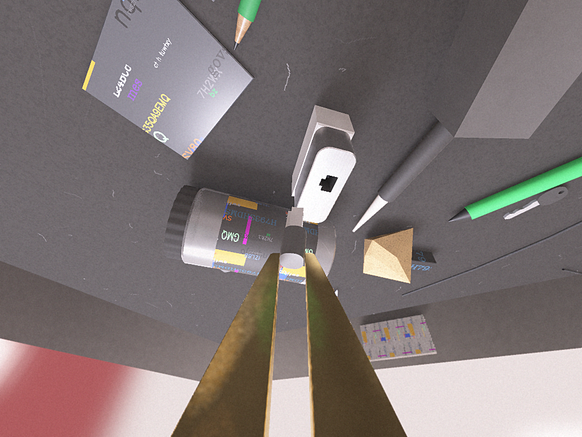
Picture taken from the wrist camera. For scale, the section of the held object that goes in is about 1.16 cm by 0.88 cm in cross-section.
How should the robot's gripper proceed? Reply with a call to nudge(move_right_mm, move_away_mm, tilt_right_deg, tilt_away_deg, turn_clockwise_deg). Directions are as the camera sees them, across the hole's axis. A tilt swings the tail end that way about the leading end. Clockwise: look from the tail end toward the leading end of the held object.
nudge(19.7, -6.8, 5, 2, 15)
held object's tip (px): (297, 214)
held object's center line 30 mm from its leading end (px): (292, 256)
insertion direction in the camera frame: [0.01, -0.74, 0.67]
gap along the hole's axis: 17.0 mm
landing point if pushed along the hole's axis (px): (297, 195)
